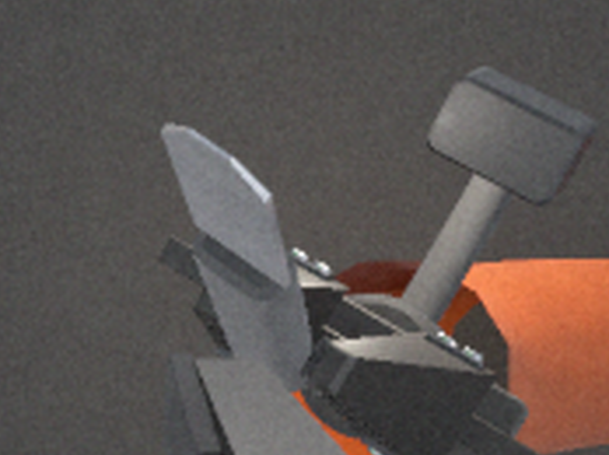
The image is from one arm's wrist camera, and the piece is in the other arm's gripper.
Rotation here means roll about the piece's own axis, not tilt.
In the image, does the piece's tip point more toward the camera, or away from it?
toward
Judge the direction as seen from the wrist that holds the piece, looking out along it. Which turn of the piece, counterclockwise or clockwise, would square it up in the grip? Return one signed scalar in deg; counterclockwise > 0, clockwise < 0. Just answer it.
-5
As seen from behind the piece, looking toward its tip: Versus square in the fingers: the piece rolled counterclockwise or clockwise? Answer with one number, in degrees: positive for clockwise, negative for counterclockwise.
-5
